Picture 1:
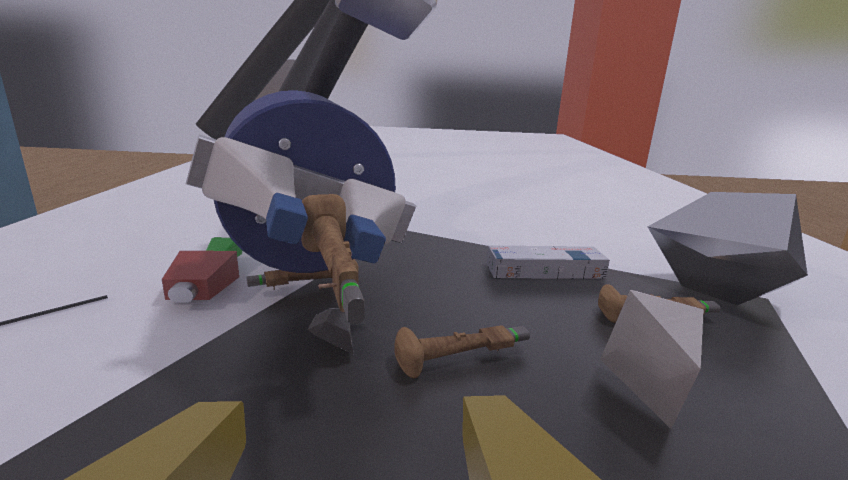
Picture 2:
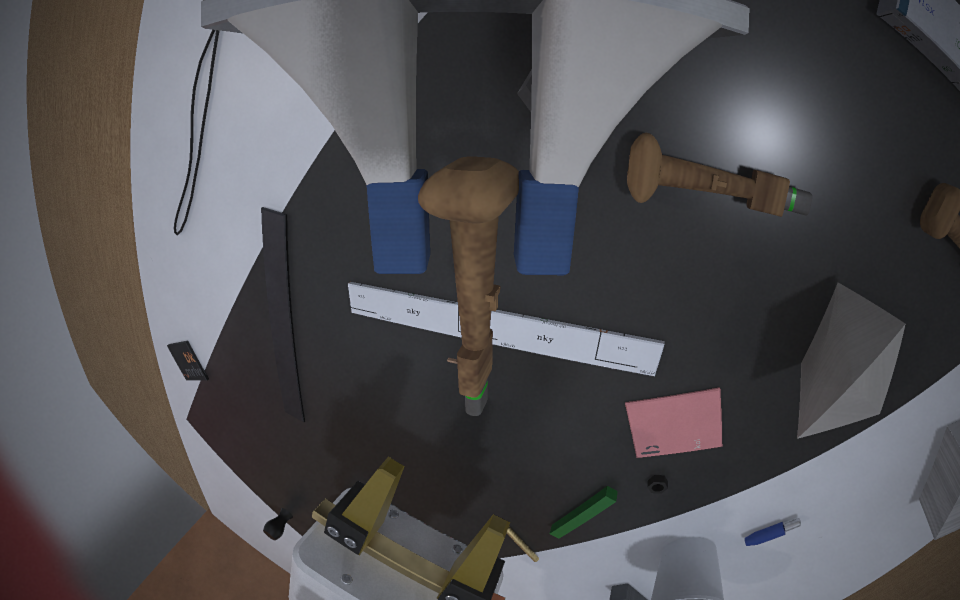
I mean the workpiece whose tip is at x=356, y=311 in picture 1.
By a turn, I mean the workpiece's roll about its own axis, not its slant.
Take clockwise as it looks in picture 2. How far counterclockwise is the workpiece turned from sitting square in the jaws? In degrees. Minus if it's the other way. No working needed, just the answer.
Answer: -20

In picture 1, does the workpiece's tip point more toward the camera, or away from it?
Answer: Toward
